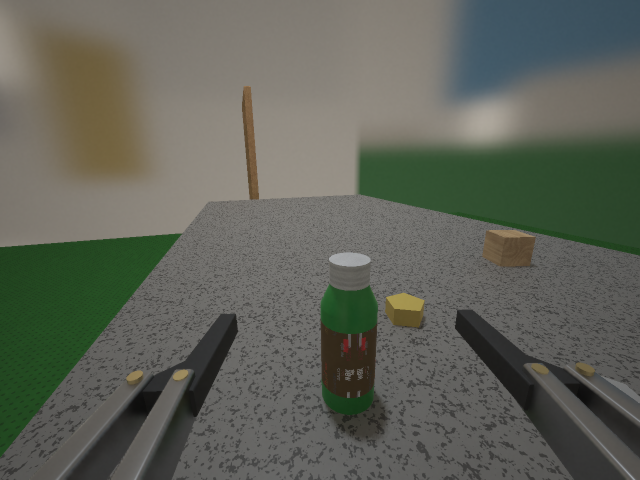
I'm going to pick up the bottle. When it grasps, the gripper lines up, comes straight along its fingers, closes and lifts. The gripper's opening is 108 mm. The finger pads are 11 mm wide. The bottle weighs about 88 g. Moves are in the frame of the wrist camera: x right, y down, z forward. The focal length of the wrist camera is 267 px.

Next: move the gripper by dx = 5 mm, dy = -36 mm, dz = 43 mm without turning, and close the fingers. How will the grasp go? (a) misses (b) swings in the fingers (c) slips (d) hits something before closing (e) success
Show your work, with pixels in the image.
Open fingertips: (265, 247) and (430, 245)
Their height above the table: 121 mm
Way in: clear.
Between the pads: nothing. They close 5 mm to the side of it.
Answer: a
